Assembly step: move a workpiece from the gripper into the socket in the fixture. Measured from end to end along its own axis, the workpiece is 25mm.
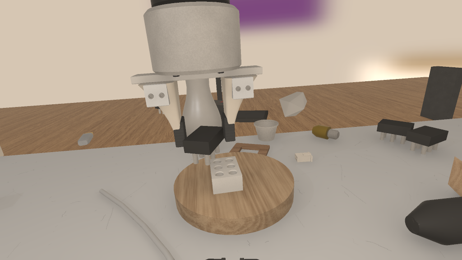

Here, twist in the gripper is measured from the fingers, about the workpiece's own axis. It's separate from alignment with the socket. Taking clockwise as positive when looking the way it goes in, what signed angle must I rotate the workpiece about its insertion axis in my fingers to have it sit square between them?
-27°

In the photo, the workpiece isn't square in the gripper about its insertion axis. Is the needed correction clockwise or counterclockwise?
Counterclockwise

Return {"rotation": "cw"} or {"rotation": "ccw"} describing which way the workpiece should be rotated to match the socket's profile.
{"rotation": "ccw"}

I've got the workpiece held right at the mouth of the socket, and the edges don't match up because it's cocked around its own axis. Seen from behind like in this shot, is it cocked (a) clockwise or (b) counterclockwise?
a

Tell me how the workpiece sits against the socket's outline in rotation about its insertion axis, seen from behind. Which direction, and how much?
Clockwise, 27 degrees

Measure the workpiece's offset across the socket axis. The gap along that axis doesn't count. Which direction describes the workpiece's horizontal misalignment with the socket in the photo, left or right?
Left

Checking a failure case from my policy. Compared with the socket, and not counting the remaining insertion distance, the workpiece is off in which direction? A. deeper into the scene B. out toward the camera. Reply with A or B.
A
